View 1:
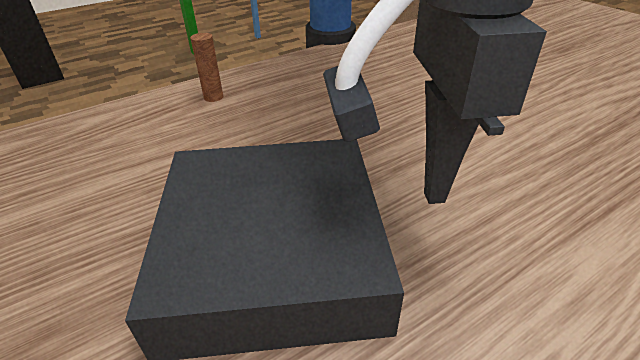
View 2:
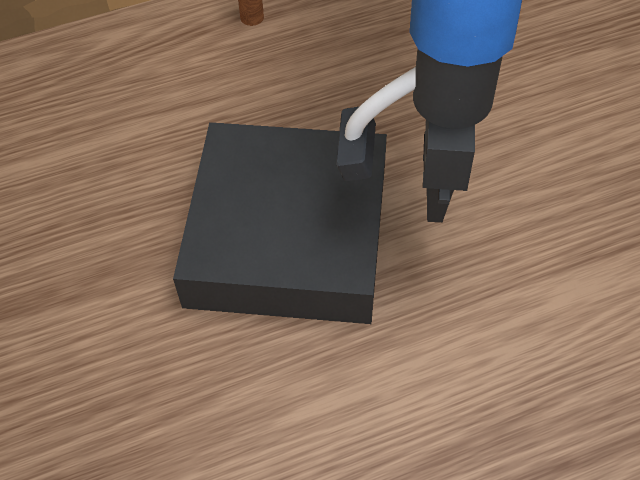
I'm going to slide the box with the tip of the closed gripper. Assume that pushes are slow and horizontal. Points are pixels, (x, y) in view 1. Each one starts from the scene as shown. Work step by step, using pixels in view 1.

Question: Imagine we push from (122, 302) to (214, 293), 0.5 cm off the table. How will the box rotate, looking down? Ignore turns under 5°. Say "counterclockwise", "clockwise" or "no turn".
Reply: Center of mass: (270, 231)
Looking along the push, its line passes 4.1 cm right of the center of mass.
Pushing on the right turns it counterclockwise.
Answer: counterclockwise

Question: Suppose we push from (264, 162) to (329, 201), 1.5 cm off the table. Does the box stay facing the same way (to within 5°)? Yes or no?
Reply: Center of mass: (270, 231)
Looking along the push, its line passes 6.7 cm left of the center of mass.
Pushing on the left turns it clockwise.
Answer: No

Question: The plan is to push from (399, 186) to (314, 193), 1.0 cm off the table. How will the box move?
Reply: Center of mass: (270, 231)
Looking along the push, its line passes 6.0 cm right of the center of mass.
Pushing on the right turns it counterclockwise.
Answer: It slides, and turns counterclockwise by about 15° (seen from above).

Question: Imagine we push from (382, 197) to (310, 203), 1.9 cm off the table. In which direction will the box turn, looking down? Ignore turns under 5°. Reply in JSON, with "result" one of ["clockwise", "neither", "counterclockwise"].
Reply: Center of mass: (270, 231)
Looking along the push, its line passes 3.7 cm right of the center of mass.
Pushing on the right turns it counterclockwise.
Answer: {"result": "counterclockwise"}

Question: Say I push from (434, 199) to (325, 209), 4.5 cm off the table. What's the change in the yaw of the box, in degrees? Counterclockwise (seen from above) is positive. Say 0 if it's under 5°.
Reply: Center of mass: (270, 231)
The line of the push goes through the center of mass.
That leaves almost no lever to turn it.
Answer: 0
